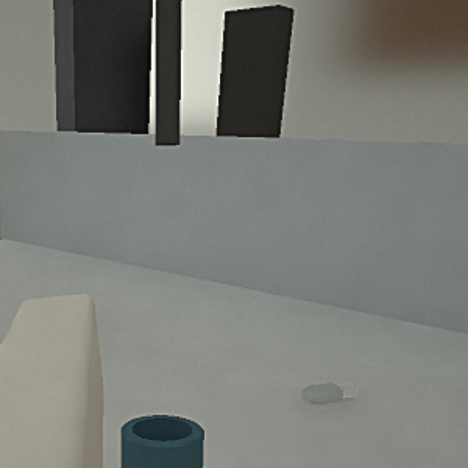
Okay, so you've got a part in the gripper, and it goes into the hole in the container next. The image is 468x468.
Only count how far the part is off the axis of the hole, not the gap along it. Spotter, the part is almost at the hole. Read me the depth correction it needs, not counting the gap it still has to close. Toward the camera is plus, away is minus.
-1.7 mm
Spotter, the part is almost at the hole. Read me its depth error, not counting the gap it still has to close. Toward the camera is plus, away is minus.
+1.7 mm
